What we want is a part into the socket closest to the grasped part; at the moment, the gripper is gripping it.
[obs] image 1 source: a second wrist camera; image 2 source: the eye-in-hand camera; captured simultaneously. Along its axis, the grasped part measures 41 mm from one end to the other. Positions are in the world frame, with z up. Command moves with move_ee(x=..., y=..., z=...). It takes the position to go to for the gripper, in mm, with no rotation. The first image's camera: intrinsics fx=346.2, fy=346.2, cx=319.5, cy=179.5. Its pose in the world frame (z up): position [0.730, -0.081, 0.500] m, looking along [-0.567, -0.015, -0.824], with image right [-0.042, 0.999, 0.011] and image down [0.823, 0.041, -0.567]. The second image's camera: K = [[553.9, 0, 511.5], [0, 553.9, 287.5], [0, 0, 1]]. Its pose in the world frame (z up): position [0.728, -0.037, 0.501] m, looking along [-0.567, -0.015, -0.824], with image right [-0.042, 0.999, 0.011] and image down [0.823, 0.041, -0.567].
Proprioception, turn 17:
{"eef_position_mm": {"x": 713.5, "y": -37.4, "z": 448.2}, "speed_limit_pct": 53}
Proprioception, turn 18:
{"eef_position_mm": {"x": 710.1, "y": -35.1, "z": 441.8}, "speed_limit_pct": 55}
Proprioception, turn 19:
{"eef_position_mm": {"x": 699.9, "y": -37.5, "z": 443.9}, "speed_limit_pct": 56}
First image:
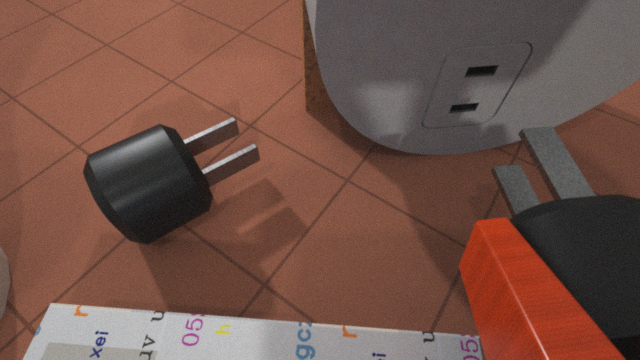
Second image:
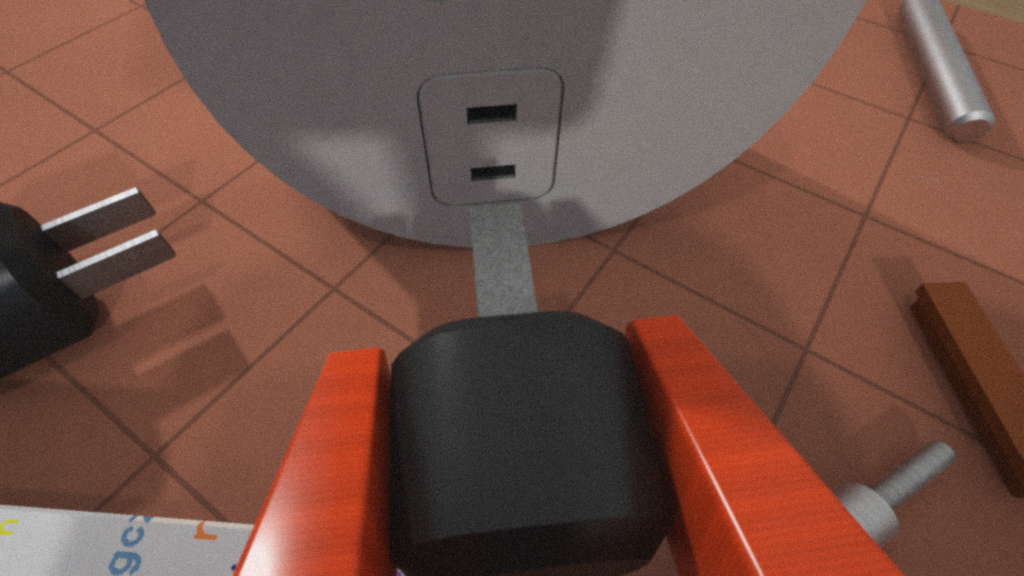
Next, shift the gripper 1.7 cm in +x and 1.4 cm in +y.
move_ee(x=716.9, y=-23.5, z=443.9)
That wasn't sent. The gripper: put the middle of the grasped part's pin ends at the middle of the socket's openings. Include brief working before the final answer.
Now at {"x": 699.9, "y": -37.5, "z": 443.9}
Move by {"x": -25.8, "y": -2.1, "z": -6.6}
x: 699.9 - 25.8 = 674.1
y: -37.5 - 2.1 = -39.6
z: 443.9 - 6.6 = 437.3
So: move_ee(x=674.1, y=-39.6, z=437.3)
